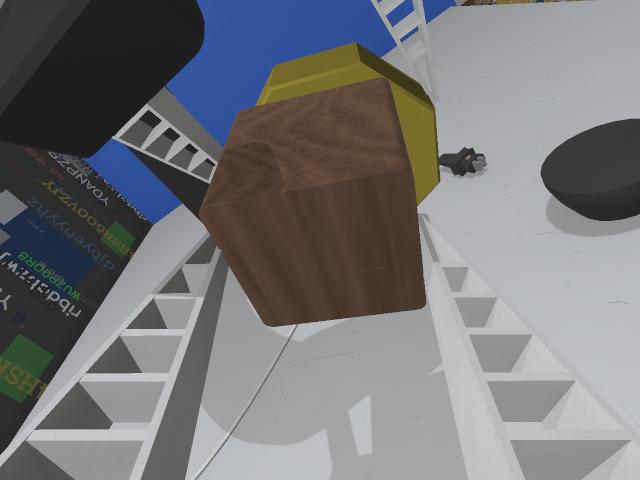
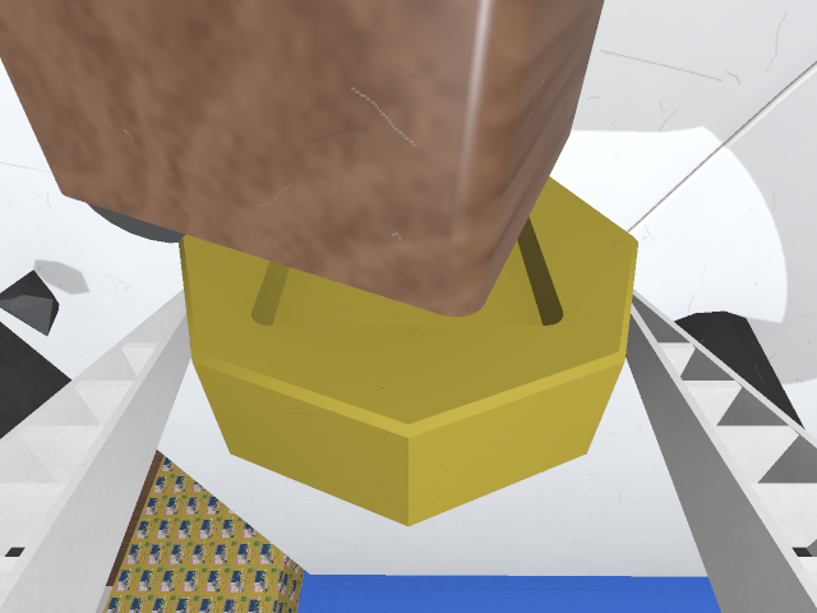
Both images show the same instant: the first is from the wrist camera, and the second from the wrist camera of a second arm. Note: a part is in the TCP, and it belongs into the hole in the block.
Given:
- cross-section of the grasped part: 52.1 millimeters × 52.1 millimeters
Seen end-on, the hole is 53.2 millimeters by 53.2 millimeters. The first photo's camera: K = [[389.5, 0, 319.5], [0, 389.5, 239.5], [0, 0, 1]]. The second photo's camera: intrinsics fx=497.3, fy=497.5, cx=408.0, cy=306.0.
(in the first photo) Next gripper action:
Roll the part 24° counterclockwise, as seen from its rear end. Move the part 5 mm right and 22 mm farther from the camera. Then slide it straight in.
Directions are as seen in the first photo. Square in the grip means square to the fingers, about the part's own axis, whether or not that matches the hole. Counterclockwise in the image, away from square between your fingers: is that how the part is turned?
Yes
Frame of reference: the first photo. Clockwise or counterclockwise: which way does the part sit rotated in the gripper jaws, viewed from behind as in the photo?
Counterclockwise
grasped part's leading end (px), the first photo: (326, 161)
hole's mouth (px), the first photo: (340, 171)
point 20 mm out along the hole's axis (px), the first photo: (342, 196)
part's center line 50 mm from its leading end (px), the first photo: (324, 260)
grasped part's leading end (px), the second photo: (352, 155)
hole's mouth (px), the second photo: (407, 237)
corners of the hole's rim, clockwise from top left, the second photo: (299, 178), (515, 178), (568, 325), (246, 325)
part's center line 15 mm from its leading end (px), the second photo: (349, 34)
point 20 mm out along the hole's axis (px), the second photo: (407, 143)
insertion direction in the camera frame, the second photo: [0.00, 0.76, 0.65]
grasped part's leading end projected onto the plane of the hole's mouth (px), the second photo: (364, 303)
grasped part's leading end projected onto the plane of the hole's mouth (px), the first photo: (325, 127)
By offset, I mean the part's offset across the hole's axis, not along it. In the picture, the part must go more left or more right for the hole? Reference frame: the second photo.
More right
